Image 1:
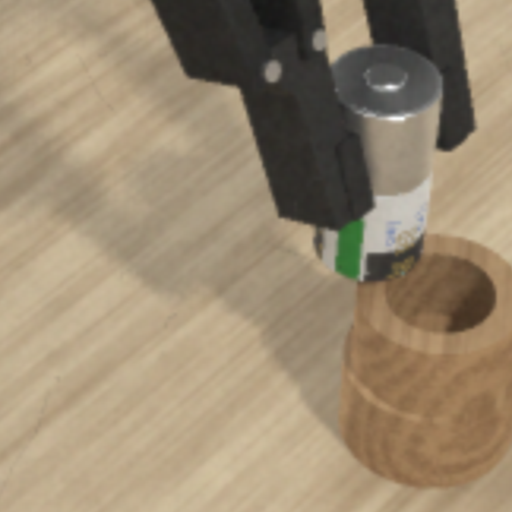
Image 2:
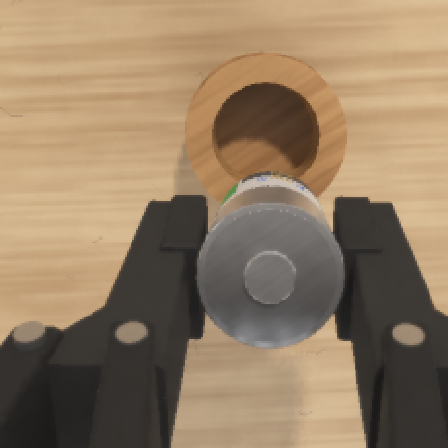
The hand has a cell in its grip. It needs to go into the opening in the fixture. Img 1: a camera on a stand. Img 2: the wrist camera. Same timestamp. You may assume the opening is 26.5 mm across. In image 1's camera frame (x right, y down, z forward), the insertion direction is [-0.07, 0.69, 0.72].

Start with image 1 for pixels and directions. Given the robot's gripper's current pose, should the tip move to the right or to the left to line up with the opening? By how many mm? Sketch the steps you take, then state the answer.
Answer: Tip at (368, 244), opening at (440, 292)
Gap along the axis ≈ 2.2 mm
Pushed straight in, it lands at (367, 251)
Its miss has a component of 76.6 px to the left
Scale that way ≈ 4.24 px/mm
Offset = 76.6 / 4.24 = 18.1 mm
=> Right, 18.1 mm
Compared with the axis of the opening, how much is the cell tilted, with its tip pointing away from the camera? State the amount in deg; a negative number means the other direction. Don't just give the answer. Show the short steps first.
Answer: If it were straight, the cell would be seen about 46° from end-on
It's seen about 47° from end-on
Its back end leans 47 - 46 = 1° further from the camera, so its tip points nearer to the camera
=> -1
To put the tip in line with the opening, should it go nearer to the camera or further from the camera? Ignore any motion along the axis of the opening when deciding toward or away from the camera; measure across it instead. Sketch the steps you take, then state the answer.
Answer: Tip at (368, 244), opening at (440, 292)
Gap along the axis ≈ 2.2 mm
Pushed straight in, it lands at (367, 251)
Its miss has a component of 34.3 px further from the camera
Scale that way ≈ 2.98 px/mm
Offset = 34.3 / 2.98 = 11.5 mm
=> Nearer
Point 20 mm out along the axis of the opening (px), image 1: (447, 231)
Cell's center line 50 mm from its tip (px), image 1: (385, 79)
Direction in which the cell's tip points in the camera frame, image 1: [-0.09, 0.71, 0.70]
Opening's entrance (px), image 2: (266, 136)
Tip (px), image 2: (270, 224)
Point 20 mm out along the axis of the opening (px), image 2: (268, 141)
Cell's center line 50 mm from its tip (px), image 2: (270, 276)
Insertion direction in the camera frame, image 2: [-0.03, -0.06, 1.00]
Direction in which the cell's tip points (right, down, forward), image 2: [0.00, -0.06, 1.00]
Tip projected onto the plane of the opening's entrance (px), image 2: (270, 222)
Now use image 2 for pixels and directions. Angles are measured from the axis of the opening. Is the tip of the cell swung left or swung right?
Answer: It's swung right.
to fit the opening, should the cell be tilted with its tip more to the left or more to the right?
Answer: left
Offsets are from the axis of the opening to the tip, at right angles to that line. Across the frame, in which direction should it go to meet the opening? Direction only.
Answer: left
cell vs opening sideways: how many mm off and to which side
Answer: 1.0 mm, right
